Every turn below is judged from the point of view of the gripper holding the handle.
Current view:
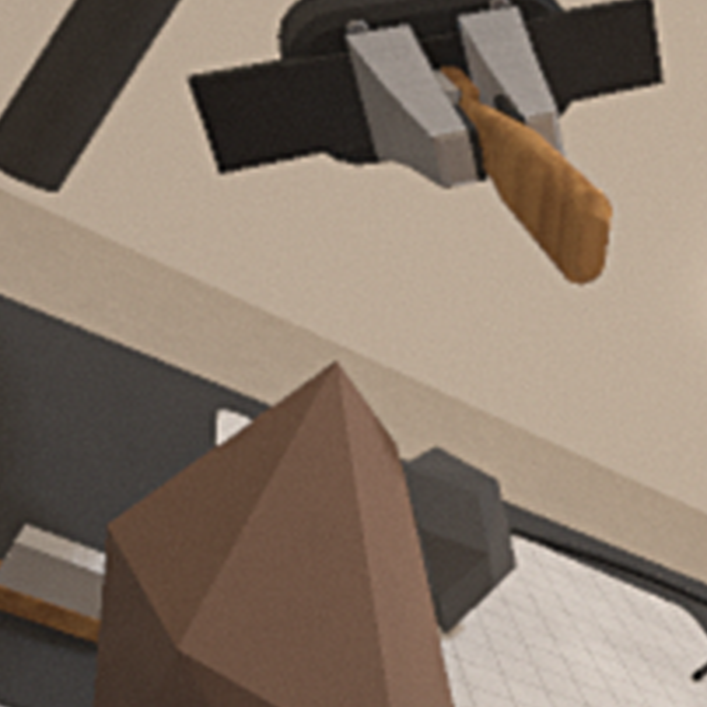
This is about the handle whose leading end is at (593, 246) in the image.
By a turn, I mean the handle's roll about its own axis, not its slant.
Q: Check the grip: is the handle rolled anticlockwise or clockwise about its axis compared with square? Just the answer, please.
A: Anticlockwise
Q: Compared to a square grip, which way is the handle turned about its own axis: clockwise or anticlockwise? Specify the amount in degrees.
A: 17° anticlockwise
